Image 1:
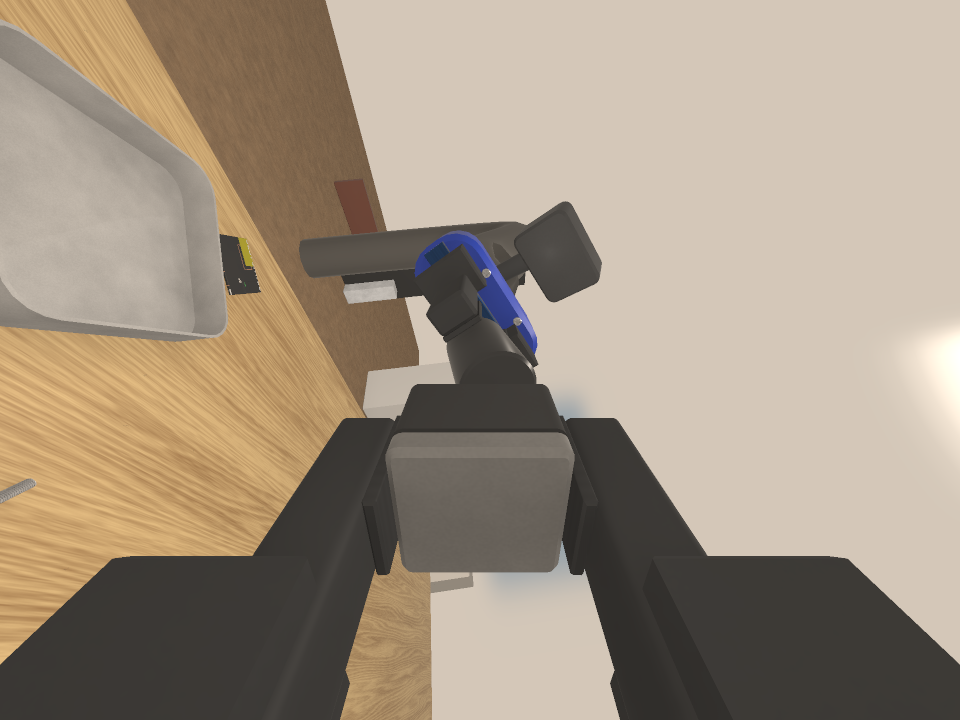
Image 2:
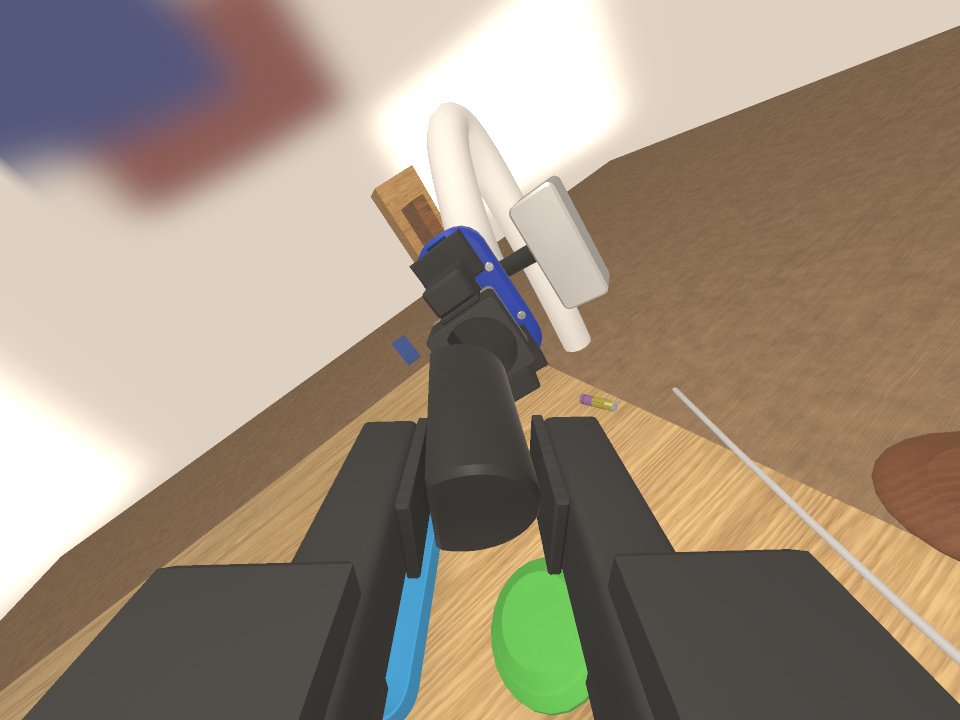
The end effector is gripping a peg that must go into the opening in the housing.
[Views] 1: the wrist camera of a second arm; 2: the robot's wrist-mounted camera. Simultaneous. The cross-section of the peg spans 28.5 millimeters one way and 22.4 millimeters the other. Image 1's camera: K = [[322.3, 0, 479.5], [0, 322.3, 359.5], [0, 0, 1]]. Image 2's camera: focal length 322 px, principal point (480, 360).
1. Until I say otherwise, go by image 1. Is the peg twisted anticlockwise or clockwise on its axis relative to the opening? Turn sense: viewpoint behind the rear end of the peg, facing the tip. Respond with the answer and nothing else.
Clockwise

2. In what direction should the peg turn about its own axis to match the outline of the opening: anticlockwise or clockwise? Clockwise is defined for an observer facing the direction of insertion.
Anticlockwise

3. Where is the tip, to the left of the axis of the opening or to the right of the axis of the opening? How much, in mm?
6.5 mm right

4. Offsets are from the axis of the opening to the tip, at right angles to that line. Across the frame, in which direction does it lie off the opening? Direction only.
right

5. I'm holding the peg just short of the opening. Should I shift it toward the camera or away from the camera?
I should shift it toward the camera.

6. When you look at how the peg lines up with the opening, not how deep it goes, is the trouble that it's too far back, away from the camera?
Yes

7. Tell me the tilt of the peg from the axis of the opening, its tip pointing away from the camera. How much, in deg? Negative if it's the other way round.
0

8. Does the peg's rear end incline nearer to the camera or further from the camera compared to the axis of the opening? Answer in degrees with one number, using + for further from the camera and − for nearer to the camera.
0

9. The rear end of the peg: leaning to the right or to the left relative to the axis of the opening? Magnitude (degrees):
11 deg left

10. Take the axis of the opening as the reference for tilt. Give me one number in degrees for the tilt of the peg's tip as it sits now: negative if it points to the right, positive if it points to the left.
-11°

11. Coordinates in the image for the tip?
(499, 389)

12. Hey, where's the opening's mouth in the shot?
(480, 439)

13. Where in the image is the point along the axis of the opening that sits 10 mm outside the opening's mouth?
(480, 417)

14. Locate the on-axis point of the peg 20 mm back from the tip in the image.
(487, 366)

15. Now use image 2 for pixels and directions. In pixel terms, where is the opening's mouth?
(481, 351)

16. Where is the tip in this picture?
(460, 381)

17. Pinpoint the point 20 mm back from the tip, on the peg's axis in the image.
(464, 428)

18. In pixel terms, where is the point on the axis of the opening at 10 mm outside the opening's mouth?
(481, 362)

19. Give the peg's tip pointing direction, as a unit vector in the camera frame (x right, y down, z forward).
[-0.11, -0.55, 0.83]

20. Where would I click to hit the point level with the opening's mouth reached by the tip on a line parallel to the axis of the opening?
(464, 344)

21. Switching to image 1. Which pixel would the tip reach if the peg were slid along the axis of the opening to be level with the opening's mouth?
(505, 451)

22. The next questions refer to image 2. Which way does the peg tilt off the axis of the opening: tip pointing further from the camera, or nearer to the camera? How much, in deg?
9 deg nearer

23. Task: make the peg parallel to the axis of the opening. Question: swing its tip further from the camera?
Yes
